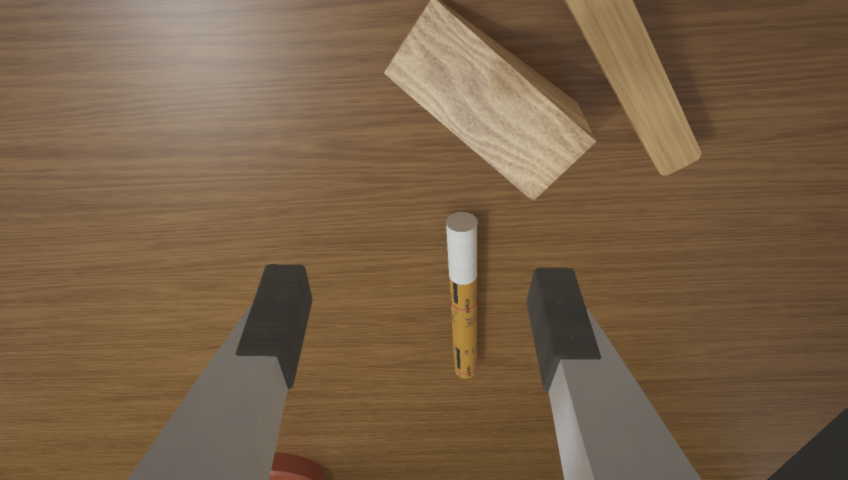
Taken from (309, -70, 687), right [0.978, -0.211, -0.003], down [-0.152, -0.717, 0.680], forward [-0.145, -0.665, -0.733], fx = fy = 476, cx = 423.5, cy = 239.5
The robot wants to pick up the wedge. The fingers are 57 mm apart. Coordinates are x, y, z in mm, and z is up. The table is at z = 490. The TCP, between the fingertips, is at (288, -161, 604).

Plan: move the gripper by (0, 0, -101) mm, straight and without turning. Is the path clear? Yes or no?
No
